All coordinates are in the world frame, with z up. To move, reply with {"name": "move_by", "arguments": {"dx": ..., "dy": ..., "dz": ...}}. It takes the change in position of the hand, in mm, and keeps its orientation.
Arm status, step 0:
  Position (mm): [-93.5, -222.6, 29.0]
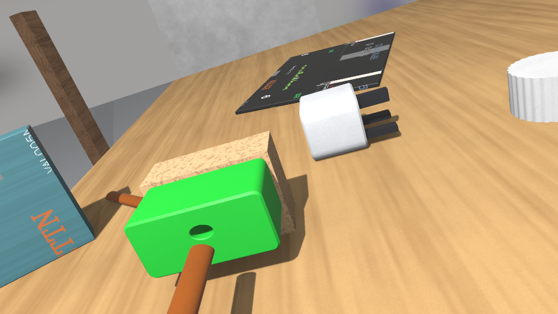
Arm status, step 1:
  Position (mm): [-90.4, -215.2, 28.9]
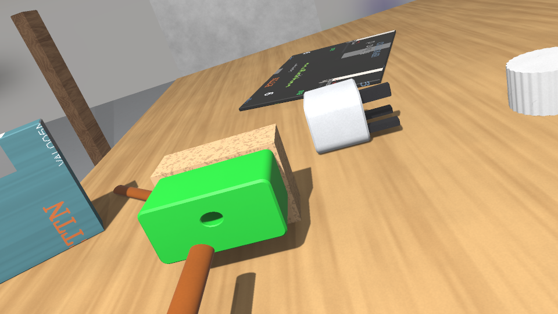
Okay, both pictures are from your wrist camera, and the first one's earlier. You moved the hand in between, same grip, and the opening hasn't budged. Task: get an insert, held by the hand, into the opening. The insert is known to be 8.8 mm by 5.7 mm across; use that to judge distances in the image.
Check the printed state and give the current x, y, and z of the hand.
[-90.4, -215.2, 28.9]

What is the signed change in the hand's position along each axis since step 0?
[3.1, 7.4, -0.1]

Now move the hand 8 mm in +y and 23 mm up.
{"name": "move_by", "arguments": {"dx": 0.0, "dy": 8.0, "dz": 23.0}}
